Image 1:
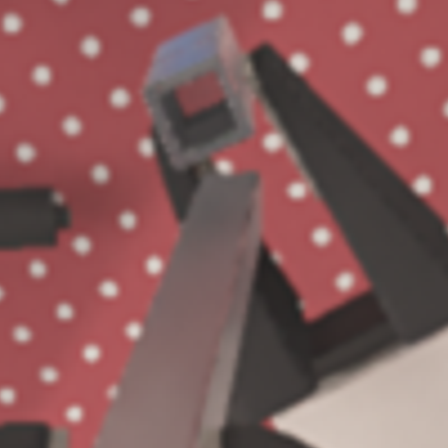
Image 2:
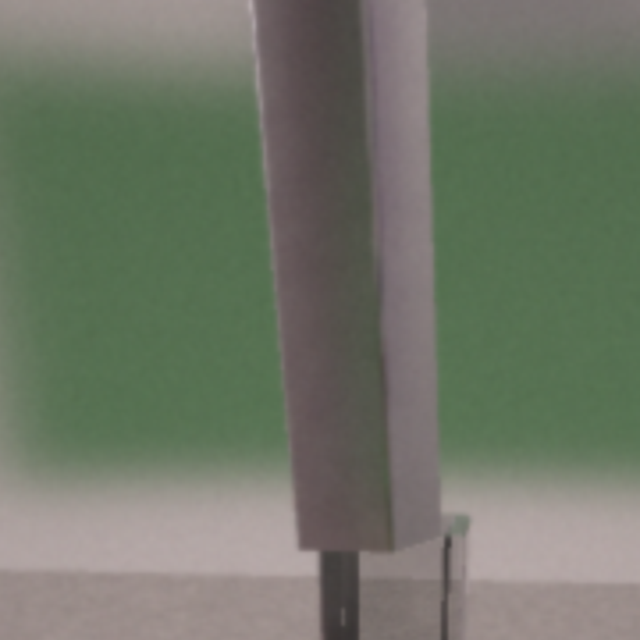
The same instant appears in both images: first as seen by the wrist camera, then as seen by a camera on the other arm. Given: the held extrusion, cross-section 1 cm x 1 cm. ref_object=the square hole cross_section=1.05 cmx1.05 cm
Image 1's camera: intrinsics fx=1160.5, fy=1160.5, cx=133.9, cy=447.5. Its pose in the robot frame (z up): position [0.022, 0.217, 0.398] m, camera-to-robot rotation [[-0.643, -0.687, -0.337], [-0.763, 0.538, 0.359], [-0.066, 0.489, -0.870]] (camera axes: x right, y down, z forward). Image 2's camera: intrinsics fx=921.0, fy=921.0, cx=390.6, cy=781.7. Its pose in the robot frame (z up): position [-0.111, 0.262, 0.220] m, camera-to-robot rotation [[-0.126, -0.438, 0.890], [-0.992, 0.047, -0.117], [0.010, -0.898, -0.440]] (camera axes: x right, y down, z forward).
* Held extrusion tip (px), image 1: (232, 201)
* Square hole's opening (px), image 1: (198, 113)
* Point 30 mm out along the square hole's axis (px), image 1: (192, 158)
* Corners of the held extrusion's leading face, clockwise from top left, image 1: (201, 173), (260, 170), (263, 228), (205, 230)
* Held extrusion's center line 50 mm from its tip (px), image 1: (202, 303)
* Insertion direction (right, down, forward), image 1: [0.08, -0.47, 0.88]
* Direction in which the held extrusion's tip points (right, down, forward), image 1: [0.16, -0.46, 0.87]
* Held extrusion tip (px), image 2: (371, 542)
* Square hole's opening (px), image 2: (398, 522)
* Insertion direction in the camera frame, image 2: [-0.01, 0.91, 0.42]
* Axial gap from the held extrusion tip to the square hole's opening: 0.6 mm
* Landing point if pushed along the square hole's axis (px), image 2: (371, 549)
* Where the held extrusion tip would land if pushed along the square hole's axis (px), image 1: (232, 200)
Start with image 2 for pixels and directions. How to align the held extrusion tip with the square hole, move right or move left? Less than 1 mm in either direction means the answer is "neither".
Right
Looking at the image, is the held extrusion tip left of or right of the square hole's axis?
Left
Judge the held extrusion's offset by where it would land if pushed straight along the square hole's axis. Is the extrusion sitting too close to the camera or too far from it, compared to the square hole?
Too close
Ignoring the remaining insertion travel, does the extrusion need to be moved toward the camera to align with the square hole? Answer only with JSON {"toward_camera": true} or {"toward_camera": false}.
{"toward_camera": false}
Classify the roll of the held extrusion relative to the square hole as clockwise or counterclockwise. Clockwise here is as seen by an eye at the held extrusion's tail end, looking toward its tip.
Clockwise
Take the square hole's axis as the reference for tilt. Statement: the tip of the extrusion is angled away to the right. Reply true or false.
true
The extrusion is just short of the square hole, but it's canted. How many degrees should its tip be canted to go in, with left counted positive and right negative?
+4°
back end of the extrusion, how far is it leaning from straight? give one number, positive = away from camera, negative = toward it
+3°
